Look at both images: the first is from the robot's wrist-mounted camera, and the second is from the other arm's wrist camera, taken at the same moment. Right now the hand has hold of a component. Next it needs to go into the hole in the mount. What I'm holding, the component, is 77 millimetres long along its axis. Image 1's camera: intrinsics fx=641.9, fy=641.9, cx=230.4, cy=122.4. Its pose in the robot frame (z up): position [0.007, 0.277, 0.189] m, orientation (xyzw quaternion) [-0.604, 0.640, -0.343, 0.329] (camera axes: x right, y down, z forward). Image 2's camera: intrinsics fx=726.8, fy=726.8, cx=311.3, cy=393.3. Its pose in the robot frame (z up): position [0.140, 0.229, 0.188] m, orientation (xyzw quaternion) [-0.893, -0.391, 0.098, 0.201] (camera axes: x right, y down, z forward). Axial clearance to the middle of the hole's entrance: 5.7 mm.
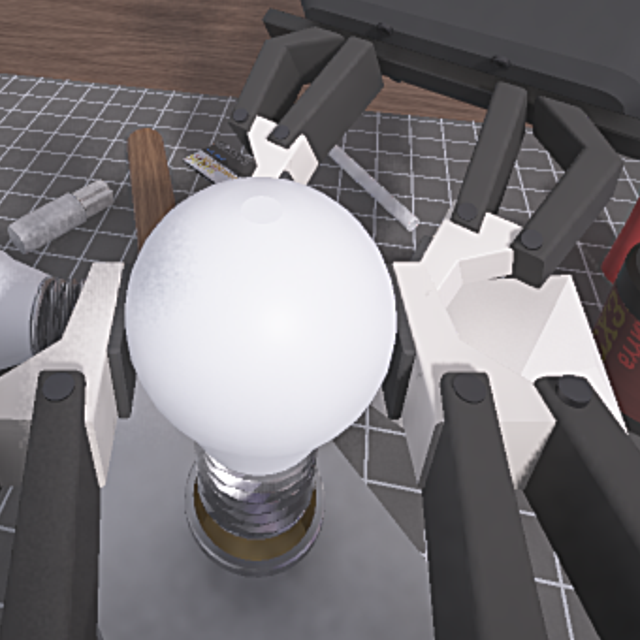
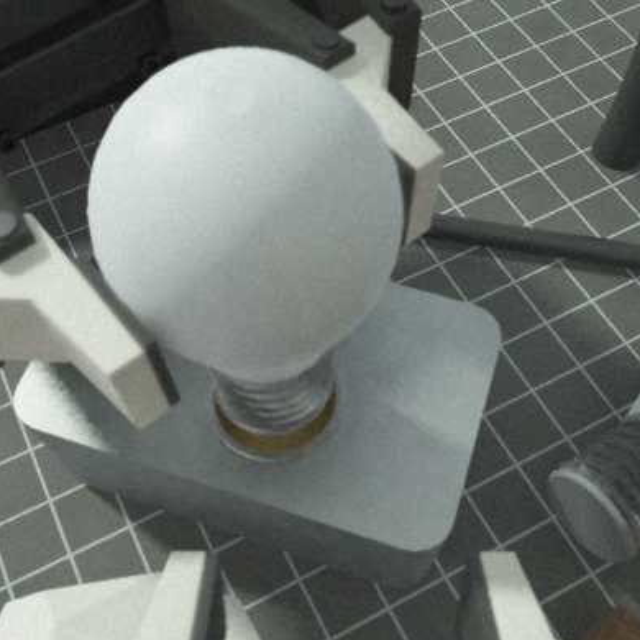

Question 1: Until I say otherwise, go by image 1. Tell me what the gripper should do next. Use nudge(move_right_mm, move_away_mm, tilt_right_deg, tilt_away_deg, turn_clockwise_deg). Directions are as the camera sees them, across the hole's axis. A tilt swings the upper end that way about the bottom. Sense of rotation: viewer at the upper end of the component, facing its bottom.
nudge(0.0, 0.0, 0, 0, 0)
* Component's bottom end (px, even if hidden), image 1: (254, 478)
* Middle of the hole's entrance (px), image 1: (254, 492)
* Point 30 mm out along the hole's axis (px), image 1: (256, 413)
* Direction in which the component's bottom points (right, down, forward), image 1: [0.01, 0.84, 0.55]
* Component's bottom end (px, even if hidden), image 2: (273, 383)
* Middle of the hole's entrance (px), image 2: (274, 395)
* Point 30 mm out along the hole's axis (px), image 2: (264, 325)
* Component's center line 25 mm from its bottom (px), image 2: (264, 322)
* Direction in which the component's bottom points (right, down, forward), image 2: [0.02, 0.44, 0.90]
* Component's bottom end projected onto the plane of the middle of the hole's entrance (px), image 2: (274, 394)
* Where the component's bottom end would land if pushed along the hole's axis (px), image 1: (254, 492)
